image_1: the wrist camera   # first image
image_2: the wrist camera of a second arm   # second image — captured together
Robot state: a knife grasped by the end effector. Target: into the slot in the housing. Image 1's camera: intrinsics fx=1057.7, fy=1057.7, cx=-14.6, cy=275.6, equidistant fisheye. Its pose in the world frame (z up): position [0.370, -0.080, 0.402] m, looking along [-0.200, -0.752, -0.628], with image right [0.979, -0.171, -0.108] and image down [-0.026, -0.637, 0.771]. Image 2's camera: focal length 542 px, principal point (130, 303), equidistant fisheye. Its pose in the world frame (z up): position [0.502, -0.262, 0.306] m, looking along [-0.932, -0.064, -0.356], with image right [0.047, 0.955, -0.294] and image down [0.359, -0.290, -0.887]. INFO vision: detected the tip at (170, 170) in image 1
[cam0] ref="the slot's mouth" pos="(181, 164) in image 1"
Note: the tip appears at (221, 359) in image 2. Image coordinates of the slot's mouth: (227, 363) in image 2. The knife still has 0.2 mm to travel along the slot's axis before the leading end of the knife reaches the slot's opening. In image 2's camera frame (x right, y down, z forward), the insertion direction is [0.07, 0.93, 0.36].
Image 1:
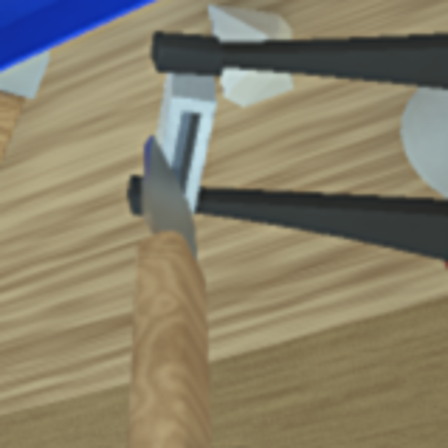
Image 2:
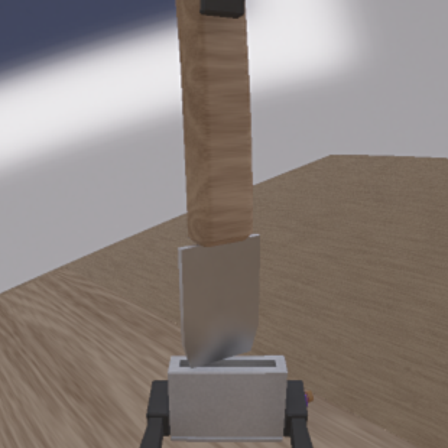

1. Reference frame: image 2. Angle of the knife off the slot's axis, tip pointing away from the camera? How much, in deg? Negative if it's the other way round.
0
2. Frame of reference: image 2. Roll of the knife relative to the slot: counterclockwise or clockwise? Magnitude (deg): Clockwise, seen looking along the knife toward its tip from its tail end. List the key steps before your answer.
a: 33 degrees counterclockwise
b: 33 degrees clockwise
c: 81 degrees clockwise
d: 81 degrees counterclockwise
Across its tip, its midline runs from (190, 368) to (249, 350)
Matched to the slot, that would run from (186, 358) to (255, 359)
So it's rolled about 33° counterclockwise
Answer: a
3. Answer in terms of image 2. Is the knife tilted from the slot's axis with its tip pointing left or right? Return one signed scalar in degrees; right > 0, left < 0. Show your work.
Tip at (221, 359)
50 mm back along its center line: (219, 185)
If it were straight, that would be at (217, 185)
The difference has a component of 2.0 px right
At about 3.86 px/mm, that's 2.0 / 3.86 = 0.5 mm
Its tail end leans asin(0.5 / 50) = 1° that way, so its tip points left
Answer: -1
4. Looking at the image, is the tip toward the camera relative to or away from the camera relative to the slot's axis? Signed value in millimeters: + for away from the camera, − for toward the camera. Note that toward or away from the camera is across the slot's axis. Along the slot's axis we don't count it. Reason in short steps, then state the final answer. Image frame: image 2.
Image 2: tip at (221, 359), slot at (227, 363)
Image 1: tip at (170, 170), slot at (181, 164)
Let g be the gap along the axis, d the offset away from image 2's camera, and s the offset to the right in image 2
s ≈ -1.9 mm
In image 2 it looks 1.3 mm out along the axis: 0.88 g + 0.47 d = 1.3
In image 1 it looks -2.6 mm across the axis (right is positive): -0.98 d + 0.17 s = -2.6
Solving: g = 0.2 mm, d = 2.3 mm
Answer: 2.3
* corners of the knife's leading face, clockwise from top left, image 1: (150, 135), (153, 134), (189, 203), (186, 204)
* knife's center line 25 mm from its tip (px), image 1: (171, 232)
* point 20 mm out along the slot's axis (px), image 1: (182, 213)
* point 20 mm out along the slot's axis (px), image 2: (227, 297)
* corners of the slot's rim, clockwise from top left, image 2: (179, 359), (275, 359), (276, 366), (178, 367)
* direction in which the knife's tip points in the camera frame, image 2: [0.06, 0.93, 0.37]
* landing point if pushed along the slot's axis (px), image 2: (221, 359)
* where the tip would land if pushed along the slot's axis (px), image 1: (170, 169)
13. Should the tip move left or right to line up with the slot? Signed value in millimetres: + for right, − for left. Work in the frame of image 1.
2.6
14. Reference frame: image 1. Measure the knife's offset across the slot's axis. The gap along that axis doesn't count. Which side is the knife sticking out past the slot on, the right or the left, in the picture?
left
